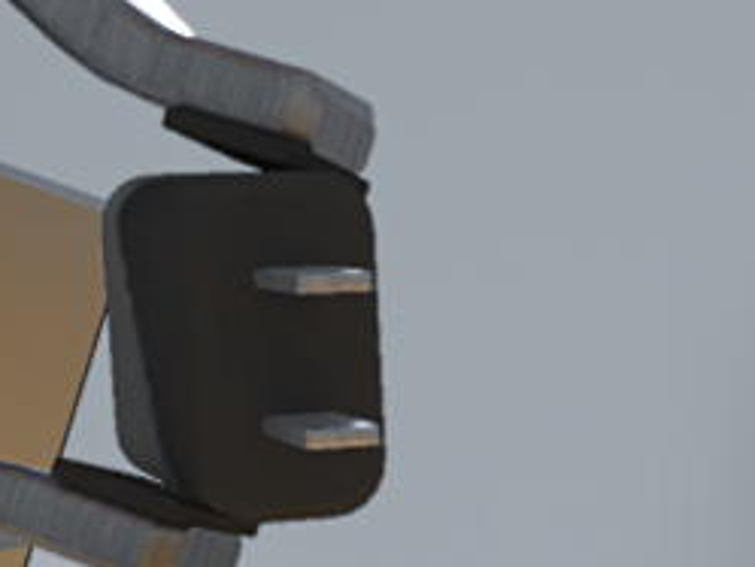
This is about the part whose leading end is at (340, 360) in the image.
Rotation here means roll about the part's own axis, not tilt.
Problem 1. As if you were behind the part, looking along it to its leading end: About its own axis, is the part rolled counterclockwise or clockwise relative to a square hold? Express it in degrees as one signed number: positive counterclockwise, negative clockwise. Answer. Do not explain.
-21
